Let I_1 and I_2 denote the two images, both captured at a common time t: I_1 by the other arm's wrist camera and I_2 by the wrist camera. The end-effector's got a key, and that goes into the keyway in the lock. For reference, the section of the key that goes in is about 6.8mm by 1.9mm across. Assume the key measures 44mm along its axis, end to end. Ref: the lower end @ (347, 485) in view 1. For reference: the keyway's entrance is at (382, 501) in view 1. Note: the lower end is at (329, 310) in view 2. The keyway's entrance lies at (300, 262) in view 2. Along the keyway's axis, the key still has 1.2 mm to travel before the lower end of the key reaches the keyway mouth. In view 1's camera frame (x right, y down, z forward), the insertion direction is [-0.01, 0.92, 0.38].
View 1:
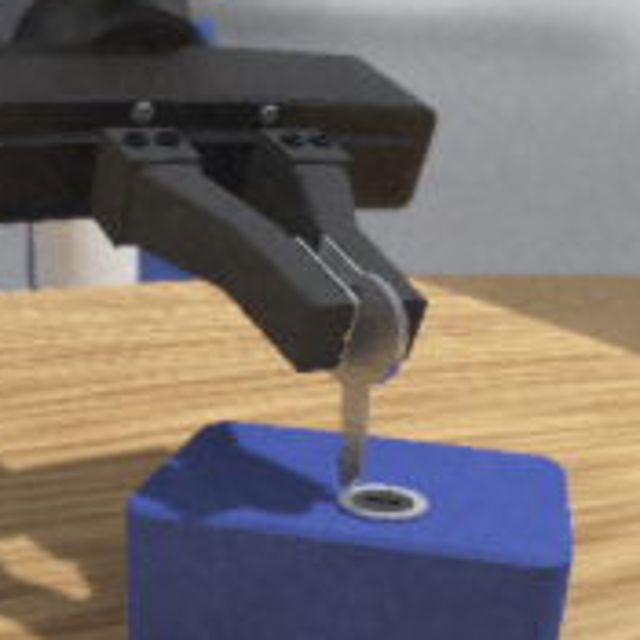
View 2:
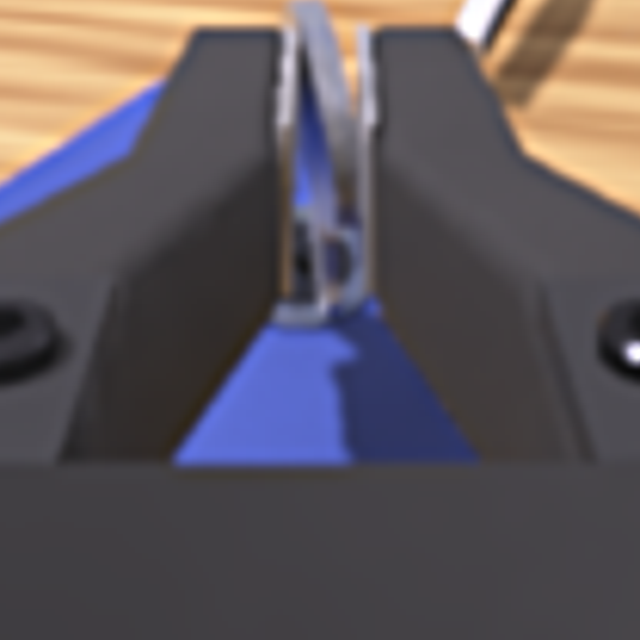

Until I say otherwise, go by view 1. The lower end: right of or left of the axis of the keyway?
Left
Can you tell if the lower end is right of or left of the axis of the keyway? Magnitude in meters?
Left, 0.0074 m
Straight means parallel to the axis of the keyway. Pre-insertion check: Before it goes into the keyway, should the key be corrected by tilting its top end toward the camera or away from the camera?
Its top end should be tilted 1.9° toward the camera.
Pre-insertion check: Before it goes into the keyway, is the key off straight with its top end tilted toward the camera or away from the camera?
Its top end is tilted 1.9° away from the camera.
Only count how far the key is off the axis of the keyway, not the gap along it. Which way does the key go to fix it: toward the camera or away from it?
Toward the camera, 4.2 mm.
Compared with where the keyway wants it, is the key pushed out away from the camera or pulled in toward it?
Pushed out
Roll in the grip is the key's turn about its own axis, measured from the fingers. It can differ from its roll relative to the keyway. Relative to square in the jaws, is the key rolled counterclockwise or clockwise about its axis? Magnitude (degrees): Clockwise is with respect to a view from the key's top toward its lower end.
Hard to tell from this view: somewhere between 6.0° counterclockwise and 35.0° counterclockwise. I'd look again from closer, or from another side.
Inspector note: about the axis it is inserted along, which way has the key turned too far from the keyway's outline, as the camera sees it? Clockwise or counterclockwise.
clockwise
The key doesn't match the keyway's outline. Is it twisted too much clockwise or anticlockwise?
clockwise
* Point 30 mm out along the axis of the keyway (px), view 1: (393, 354)
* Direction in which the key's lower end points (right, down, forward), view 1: [-0.02, 0.94, 0.35]
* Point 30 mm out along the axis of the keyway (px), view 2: (296, 79)
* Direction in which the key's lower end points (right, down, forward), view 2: [0.03, 0.71, 0.70]
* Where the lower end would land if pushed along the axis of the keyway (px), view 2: (329, 316)
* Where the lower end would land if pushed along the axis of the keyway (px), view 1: (346, 491)
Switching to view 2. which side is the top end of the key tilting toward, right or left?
left
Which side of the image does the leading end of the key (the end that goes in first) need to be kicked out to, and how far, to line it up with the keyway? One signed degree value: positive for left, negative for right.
1.6°
